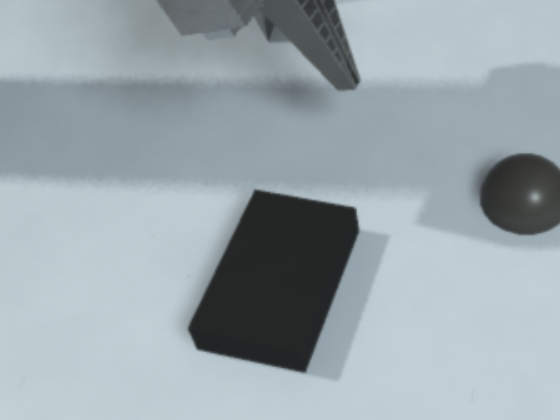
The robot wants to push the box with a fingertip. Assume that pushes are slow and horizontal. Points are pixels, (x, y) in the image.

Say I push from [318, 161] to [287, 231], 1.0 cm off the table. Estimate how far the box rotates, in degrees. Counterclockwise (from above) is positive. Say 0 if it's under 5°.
0
